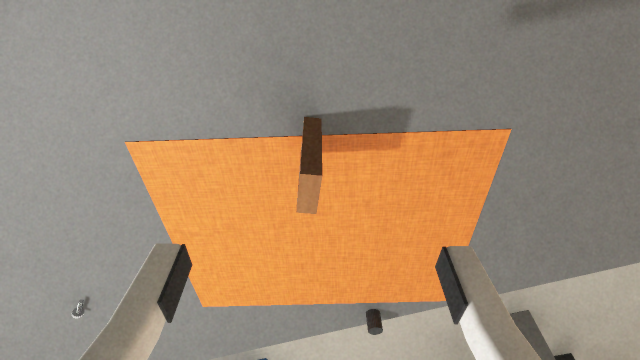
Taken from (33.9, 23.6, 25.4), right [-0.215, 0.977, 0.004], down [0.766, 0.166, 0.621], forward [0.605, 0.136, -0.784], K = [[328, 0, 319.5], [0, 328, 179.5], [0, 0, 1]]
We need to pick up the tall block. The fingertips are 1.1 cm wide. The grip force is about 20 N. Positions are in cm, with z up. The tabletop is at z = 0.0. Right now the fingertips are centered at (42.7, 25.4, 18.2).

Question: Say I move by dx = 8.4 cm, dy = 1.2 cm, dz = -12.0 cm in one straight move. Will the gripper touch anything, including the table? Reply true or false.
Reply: false
